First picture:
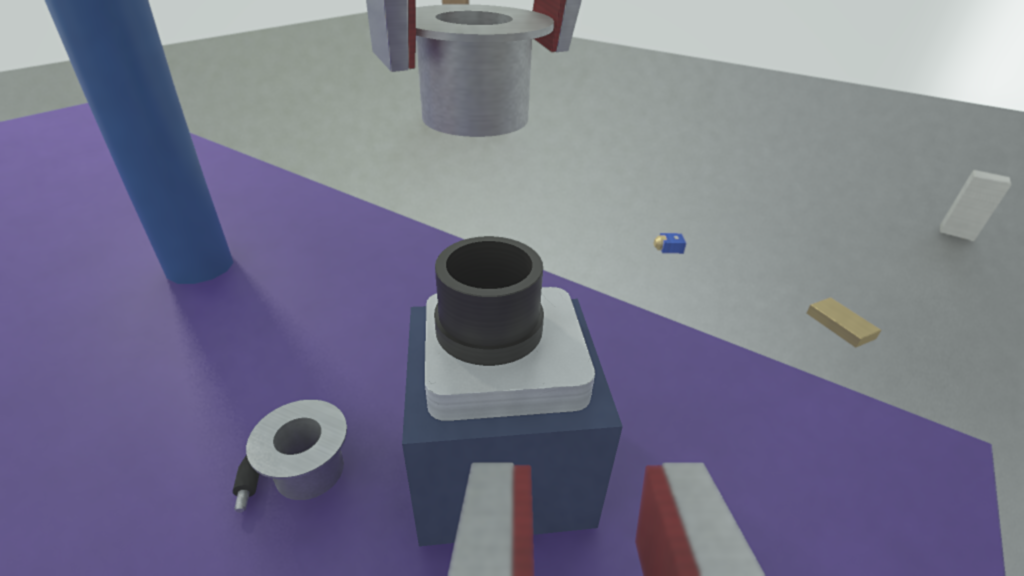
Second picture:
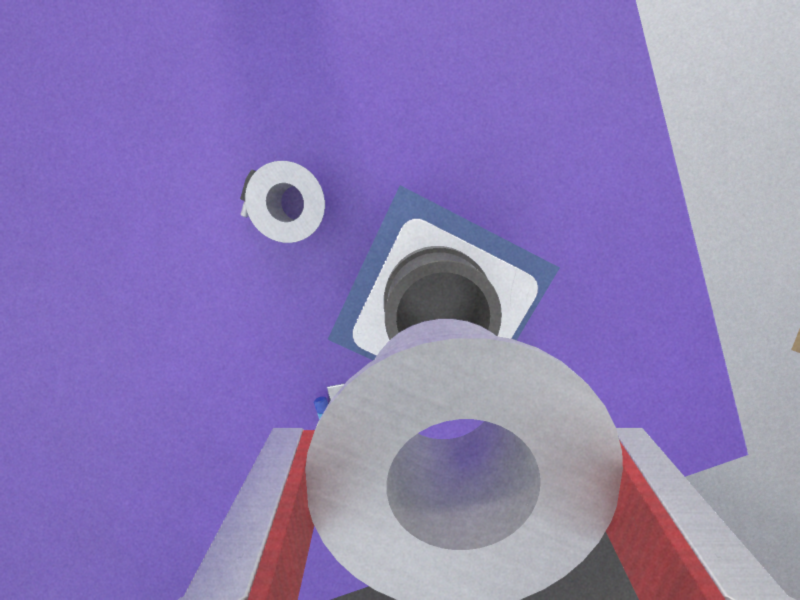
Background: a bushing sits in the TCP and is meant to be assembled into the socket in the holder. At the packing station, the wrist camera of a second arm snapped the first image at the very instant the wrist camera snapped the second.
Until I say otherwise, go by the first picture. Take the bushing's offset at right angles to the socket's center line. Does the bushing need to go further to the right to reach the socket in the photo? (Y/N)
Y

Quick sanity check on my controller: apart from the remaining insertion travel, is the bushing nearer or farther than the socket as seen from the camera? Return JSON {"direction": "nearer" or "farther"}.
{"direction": "nearer"}
